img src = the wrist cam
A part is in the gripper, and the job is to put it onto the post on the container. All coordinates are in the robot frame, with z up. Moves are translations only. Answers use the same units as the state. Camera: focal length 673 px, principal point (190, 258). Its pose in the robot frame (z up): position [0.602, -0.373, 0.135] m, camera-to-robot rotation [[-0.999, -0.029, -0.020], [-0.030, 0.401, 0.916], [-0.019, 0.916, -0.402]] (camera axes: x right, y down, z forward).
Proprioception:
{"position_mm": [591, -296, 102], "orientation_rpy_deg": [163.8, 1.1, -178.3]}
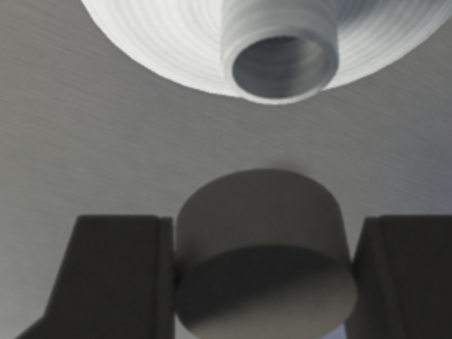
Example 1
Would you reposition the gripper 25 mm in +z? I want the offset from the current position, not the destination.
[0, 0, 25]
